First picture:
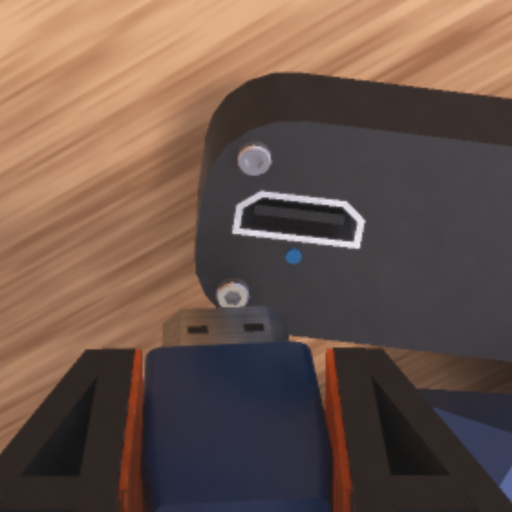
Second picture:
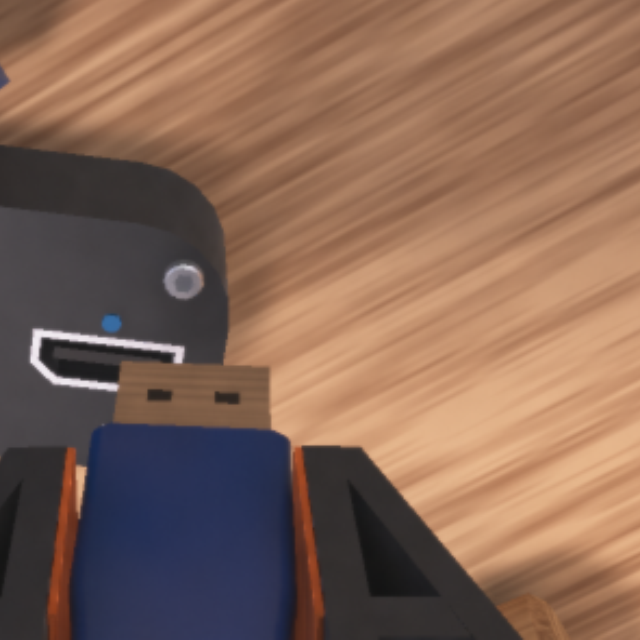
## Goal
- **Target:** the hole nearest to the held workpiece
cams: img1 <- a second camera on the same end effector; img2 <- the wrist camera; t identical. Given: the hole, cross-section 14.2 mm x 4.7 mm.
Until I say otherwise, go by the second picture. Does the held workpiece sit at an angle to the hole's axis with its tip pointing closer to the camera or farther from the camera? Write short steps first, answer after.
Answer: Tip at (195, 380)
20 mm back along its center line: (184, 569)
If it were straight, that would be at (199, 548)
The difference has a component of 23.1 px farther from the camera
At about 10.26 px/mm, that's 23.1 / 10.26 = 2.3 mm
Its rear end leans asin(2.3 / 20) = 7° that way, so its tip points closer to the camera
Final answer: closer

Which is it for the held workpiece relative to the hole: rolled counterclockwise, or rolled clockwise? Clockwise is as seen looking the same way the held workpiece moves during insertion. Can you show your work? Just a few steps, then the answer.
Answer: Across its tip, its midline runs from (122, 377) to (269, 383)
Matched to the hole, that would run from (122, 369) to (268, 391)
So it's rolled about 8° counterclockwise
Final answer: counterclockwise

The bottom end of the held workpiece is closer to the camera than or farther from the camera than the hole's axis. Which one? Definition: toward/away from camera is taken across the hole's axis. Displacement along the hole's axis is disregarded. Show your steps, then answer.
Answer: The second picture: tip at (195, 380), hole at (105, 363)
The first picture: tip at (224, 324), hole at (299, 218)
Let g be the gap along the axis, d the offset away from the second picture's camera, and s the offset to the right in the second picture
s ≈ 9.0 mm
In the second picture it looks 0.9 mm out along the axis: 0.61 g + 0.79 d - 0.04 s = 0.9
In the first picture it looks 10.5 mm out along the axis: 0.57 g - 0.81 d - 0.12 s = 10.5
Solving: g = 10.8 mm, d = -6.7 mm
Final answer: closer

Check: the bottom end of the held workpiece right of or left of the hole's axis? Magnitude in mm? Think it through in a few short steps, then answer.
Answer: Tip at (195, 380), hole at (105, 363)
Gap along the axis ≈ 10.8 mm
Pushed straight in, it lands at (193, 310)
Its miss has a component of 86.2 px right
Scale that way ≈ 9.58 px/mm
Offset = 86.2 / 9.58 = 9.0 mm
Final answer: right, 9.0 mm

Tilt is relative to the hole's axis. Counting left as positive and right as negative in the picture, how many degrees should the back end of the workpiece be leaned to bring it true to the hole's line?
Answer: -3°

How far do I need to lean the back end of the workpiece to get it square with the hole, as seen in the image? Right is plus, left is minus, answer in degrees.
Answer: 3°

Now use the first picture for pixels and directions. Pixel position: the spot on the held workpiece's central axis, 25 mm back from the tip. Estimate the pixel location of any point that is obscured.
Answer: (238, 491)

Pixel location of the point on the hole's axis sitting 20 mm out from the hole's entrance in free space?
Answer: (312, 334)

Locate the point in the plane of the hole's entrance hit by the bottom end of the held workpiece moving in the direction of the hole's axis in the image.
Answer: (224, 263)

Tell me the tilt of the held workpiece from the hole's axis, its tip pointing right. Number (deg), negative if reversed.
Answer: -4

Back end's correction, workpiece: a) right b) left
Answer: b

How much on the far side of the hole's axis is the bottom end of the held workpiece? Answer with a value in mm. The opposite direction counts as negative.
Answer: 5.9
